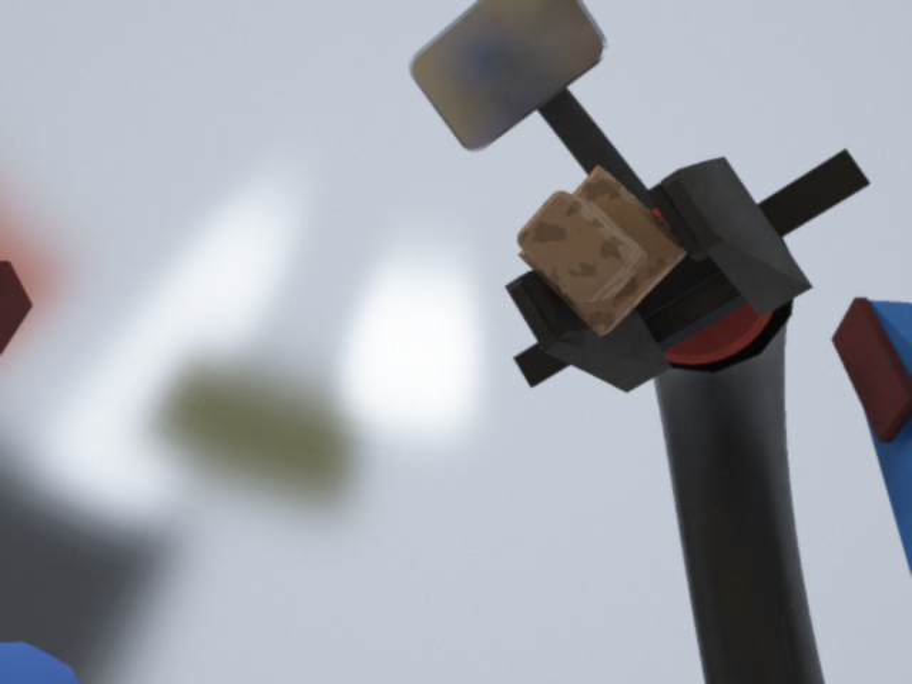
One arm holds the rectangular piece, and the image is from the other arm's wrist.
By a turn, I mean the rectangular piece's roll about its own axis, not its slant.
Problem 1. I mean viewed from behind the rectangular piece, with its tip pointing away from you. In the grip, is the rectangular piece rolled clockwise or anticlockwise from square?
clockwise
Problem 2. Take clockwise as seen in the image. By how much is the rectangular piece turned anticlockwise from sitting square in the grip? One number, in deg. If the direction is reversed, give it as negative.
13.7
